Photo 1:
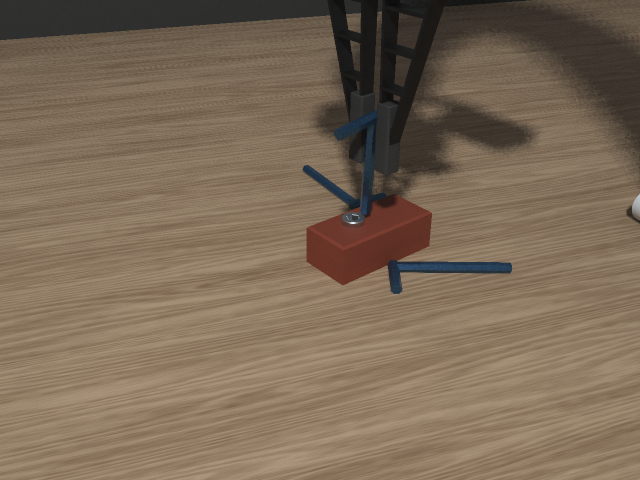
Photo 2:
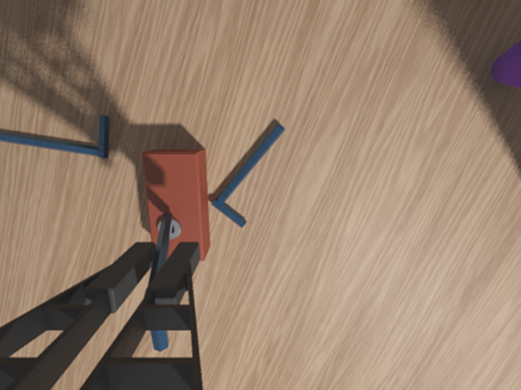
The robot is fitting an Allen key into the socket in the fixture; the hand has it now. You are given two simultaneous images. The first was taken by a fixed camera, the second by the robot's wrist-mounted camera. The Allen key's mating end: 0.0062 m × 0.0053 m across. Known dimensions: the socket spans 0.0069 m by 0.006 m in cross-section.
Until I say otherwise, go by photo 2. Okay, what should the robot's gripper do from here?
Swing the Allen key's tail end 13° left and 10° up in the image, pivoting on its leading end. Move the Allen key 8.2 mm down in the image. Then push it straight in.
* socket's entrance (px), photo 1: [353, 217]
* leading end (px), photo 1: [365, 211]
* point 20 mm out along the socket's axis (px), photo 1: [354, 184]
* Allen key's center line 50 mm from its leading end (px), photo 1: [370, 140]
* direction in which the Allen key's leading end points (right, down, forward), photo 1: [-0.02, 0.69, 0.72]
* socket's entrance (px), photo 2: [168, 229]
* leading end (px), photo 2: [167, 216]
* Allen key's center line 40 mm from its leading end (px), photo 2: [160, 258]
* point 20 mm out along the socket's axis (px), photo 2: [155, 243]
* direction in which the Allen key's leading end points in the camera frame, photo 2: [-0.23, -0.39, 0.89]
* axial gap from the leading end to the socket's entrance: 0.9 mm
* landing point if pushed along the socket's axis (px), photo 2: [168, 215]
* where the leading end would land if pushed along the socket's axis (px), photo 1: [364, 213]
